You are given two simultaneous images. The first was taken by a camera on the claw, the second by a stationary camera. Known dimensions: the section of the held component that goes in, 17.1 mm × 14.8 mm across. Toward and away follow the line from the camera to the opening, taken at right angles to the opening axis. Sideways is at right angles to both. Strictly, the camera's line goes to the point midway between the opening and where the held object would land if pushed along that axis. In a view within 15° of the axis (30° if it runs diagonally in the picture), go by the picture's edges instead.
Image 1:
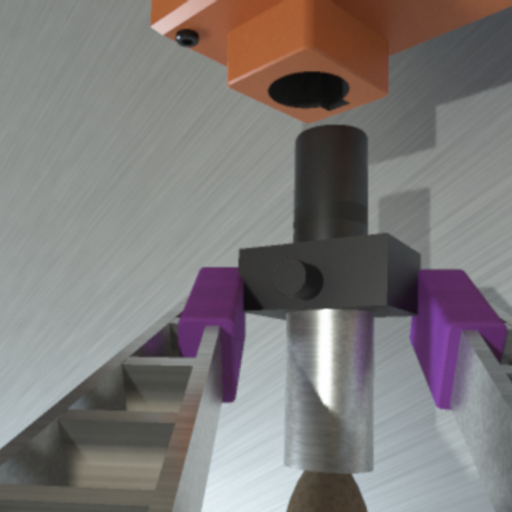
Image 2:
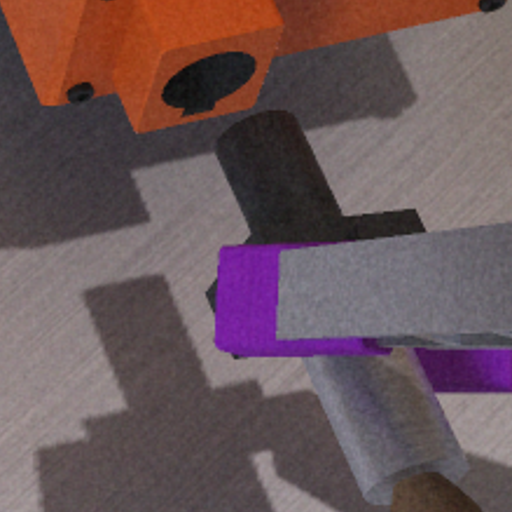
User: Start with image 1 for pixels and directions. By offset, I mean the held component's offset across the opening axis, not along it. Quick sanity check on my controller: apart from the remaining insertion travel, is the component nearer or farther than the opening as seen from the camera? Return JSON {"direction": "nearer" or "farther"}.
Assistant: {"direction": "nearer"}

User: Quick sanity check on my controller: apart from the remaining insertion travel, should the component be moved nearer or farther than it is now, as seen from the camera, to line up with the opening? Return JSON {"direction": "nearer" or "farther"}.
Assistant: {"direction": "farther"}

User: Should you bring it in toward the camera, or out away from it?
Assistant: Out away from it

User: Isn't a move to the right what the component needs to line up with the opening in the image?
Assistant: No

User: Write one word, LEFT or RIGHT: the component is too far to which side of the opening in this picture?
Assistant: RIGHT

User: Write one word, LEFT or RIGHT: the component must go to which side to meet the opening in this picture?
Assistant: LEFT

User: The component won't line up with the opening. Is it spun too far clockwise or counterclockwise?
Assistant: It's spun 14° too far clockwise.

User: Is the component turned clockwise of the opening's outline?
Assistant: Yes.
